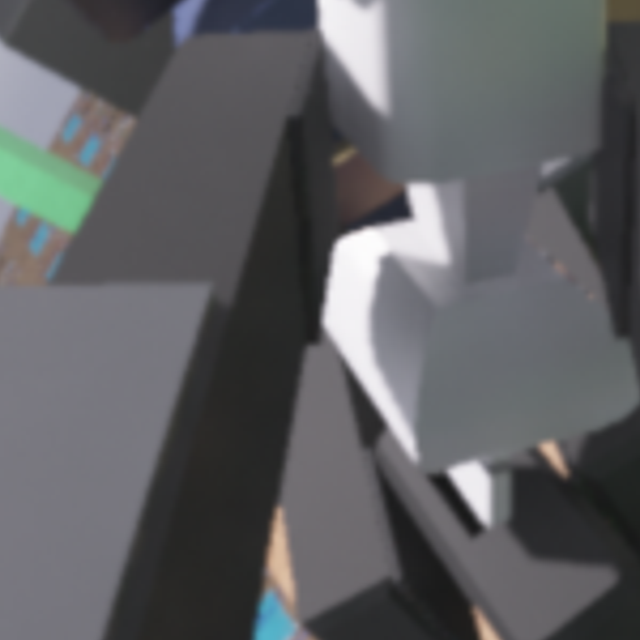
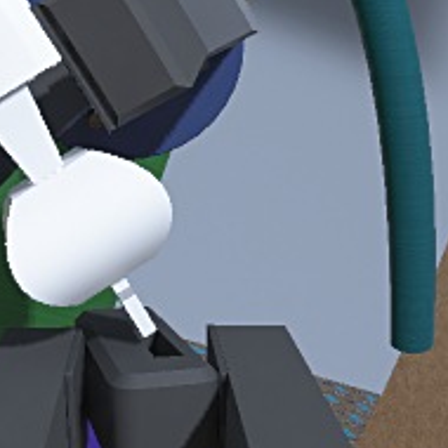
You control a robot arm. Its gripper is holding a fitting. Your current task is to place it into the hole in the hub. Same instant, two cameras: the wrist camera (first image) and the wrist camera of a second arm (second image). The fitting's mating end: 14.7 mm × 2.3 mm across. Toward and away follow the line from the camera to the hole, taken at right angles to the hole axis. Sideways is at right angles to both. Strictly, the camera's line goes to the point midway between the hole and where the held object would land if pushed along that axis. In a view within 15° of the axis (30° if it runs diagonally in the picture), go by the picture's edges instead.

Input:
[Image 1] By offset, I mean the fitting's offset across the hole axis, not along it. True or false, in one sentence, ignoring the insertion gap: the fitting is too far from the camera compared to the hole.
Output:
False, it is not too far from the camera.
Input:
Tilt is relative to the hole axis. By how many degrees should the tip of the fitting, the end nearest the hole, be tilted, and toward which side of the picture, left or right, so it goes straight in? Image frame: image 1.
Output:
30° to the right
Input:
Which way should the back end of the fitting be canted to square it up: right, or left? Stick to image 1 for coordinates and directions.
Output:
It should be canted left.
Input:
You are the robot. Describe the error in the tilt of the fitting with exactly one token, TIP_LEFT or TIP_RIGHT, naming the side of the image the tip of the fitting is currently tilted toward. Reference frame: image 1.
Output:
TIP_LEFT
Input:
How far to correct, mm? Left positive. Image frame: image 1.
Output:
1.1 mm
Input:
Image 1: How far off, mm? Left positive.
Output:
-1.1 mm
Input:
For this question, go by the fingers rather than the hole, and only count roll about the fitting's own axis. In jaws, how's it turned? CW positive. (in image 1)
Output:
-22°
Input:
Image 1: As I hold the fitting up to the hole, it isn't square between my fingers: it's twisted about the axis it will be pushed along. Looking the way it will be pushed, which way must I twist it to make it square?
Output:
Clockwise
